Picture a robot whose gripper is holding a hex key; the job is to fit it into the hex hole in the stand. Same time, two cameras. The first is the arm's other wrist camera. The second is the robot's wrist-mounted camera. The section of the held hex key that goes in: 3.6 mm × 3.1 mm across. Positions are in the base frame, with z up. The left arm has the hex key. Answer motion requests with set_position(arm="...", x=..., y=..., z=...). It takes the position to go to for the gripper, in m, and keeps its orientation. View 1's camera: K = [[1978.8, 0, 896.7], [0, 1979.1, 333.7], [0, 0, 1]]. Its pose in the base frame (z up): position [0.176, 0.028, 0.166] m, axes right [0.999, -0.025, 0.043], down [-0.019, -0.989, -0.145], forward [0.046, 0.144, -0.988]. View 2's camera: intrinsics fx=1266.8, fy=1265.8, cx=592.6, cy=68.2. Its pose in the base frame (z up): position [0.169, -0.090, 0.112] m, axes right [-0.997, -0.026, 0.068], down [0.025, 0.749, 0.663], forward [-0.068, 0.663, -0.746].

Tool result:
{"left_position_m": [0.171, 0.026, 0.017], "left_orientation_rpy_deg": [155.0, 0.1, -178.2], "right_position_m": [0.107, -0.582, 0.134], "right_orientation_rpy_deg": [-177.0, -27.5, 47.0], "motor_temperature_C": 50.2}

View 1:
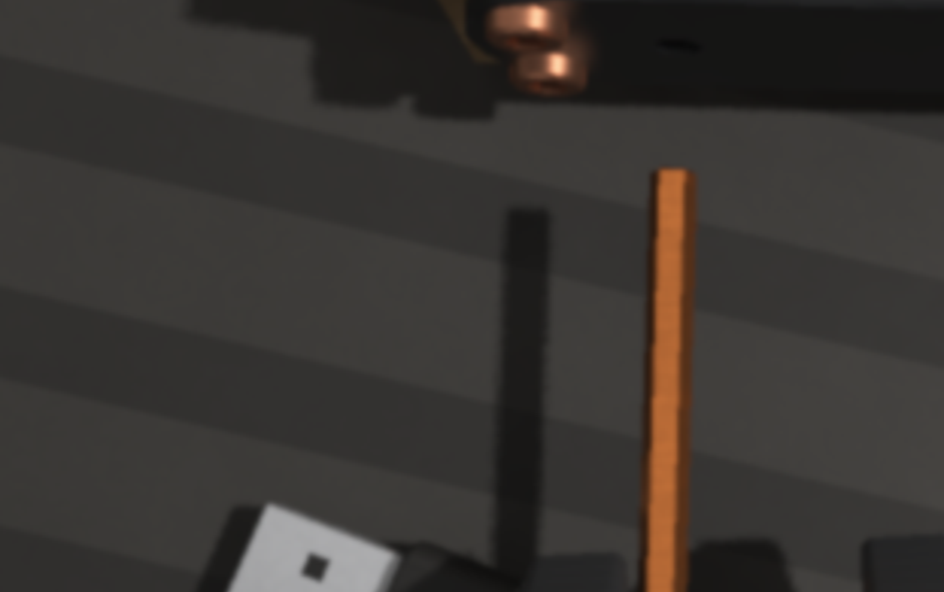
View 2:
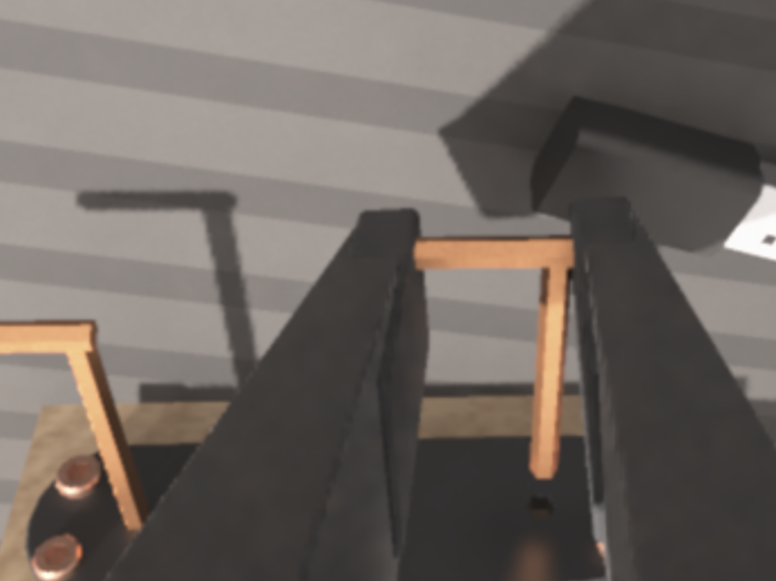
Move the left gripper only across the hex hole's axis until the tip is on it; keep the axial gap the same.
set_position(arm="left", x=0.171, y=0.026, z=0.017)
